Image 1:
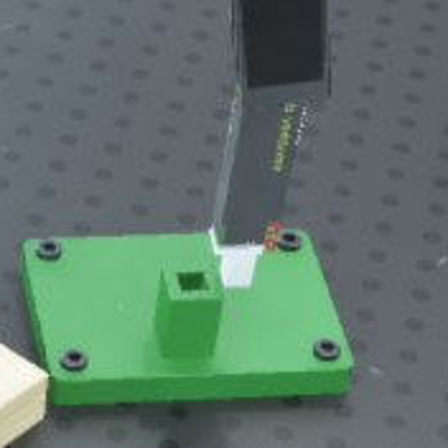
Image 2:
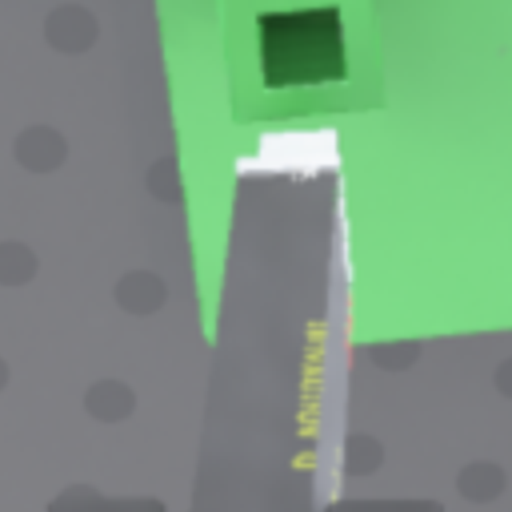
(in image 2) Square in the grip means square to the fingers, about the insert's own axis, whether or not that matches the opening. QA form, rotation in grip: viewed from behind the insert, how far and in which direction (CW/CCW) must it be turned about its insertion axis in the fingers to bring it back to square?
6° CW
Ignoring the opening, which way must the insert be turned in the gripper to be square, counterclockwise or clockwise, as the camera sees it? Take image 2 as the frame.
It must be turned clockwise in the gripper.
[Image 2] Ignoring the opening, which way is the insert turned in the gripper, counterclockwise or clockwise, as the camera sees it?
It's turned counterclockwise in the gripper.
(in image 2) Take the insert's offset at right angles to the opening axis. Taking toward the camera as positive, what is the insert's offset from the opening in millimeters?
-9.0 mm
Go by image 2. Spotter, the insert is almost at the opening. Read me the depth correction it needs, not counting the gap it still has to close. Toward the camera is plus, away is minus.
+9.0 mm
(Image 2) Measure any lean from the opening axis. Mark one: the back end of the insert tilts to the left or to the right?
left
